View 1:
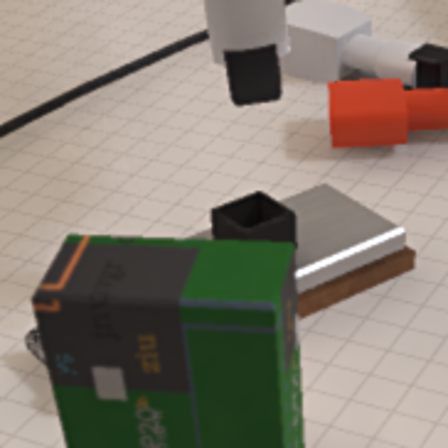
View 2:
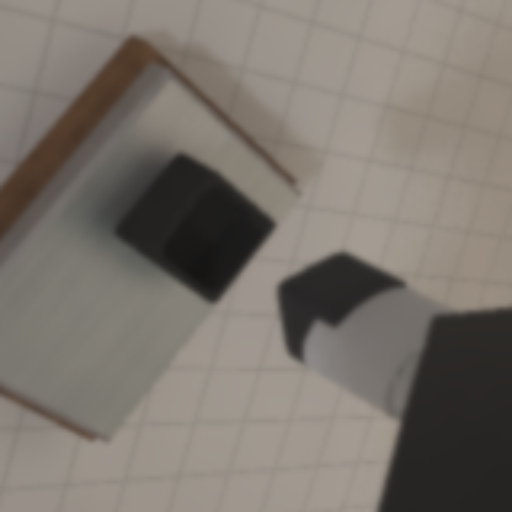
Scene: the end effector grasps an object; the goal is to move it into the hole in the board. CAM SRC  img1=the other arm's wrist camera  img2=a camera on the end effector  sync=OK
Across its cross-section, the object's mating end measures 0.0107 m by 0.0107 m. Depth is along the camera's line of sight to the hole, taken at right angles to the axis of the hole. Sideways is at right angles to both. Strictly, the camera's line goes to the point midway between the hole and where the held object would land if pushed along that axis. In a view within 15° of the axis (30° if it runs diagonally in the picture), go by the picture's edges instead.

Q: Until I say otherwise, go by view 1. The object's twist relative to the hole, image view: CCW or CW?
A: CW
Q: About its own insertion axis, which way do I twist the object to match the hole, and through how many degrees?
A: Counterclockwise, through 33.9 degrees.
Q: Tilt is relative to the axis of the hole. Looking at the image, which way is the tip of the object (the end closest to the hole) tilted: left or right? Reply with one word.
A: right
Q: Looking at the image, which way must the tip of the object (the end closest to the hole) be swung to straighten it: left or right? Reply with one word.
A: left
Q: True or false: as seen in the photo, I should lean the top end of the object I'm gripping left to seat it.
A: False
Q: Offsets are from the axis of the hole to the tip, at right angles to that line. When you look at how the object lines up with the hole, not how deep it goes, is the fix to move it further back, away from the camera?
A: Yes
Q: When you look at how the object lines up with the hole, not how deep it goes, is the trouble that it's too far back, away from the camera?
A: No
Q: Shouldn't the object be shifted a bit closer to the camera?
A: No
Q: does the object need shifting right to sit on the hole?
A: no
